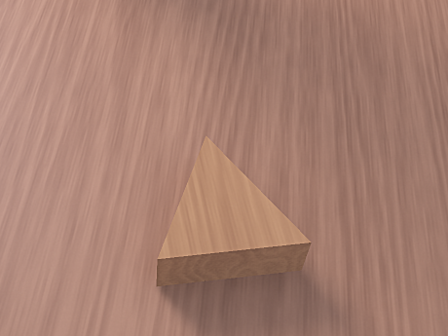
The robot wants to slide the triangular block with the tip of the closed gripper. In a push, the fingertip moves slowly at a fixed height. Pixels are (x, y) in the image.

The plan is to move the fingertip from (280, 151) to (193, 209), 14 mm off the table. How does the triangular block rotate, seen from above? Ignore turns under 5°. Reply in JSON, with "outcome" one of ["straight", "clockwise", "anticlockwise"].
{"outcome": "anticlockwise"}
